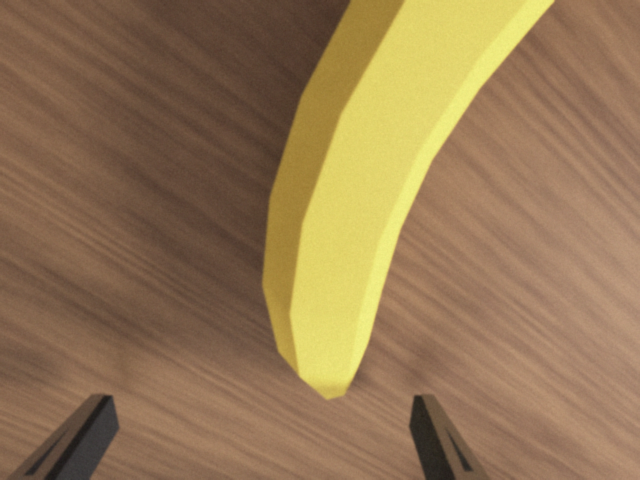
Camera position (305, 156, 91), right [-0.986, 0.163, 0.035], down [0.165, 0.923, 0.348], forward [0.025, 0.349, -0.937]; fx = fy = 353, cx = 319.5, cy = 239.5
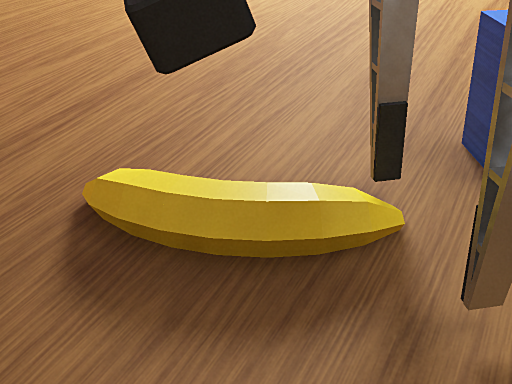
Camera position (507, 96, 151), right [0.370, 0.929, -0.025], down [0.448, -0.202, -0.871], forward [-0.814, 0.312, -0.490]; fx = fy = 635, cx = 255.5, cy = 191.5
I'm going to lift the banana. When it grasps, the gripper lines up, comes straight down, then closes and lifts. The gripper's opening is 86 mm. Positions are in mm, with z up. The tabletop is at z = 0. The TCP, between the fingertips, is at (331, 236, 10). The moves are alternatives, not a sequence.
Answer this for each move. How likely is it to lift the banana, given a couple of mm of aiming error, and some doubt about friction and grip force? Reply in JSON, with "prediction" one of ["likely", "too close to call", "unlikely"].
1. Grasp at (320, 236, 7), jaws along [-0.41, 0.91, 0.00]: {"prediction": "unlikely"}
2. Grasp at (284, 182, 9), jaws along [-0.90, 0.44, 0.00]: {"prediction": "likely"}
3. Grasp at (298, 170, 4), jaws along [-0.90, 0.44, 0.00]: {"prediction": "likely"}
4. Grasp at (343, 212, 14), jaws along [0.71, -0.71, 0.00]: {"prediction": "unlikely"}
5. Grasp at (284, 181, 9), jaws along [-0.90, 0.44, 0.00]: {"prediction": "likely"}
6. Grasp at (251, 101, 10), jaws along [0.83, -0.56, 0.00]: {"prediction": "unlikely"}
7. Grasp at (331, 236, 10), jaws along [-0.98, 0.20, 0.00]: {"prediction": "unlikely"}
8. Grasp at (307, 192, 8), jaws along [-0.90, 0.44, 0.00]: {"prediction": "likely"}
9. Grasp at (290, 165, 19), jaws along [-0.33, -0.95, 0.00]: {"prediction": "unlikely"}
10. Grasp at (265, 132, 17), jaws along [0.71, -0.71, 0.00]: {"prediction": "too close to call"}
